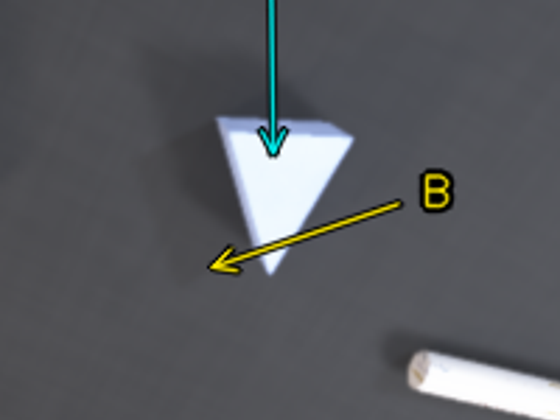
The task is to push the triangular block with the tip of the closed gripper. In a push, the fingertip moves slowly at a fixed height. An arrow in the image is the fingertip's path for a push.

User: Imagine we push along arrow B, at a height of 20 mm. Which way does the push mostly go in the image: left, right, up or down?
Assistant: left

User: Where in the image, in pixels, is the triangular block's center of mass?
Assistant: (274, 174)

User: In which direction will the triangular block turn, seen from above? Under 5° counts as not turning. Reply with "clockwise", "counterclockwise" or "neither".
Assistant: clockwise
